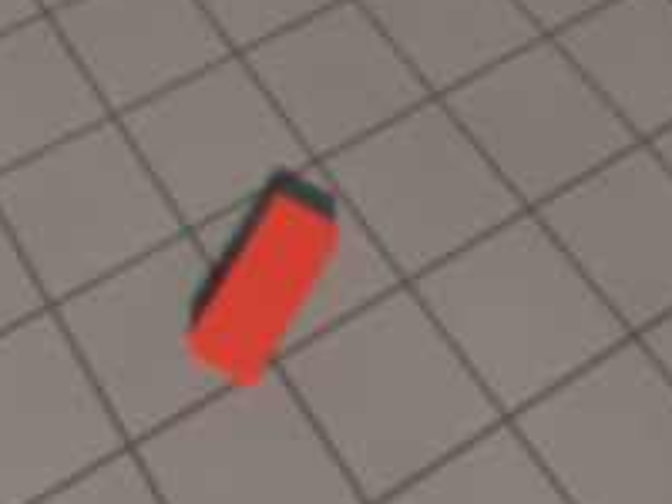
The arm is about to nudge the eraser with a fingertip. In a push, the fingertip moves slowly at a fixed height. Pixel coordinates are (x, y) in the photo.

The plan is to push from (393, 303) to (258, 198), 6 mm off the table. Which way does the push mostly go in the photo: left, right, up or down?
left

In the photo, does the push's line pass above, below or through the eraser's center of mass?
Above it

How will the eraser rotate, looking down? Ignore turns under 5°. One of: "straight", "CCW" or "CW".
CCW
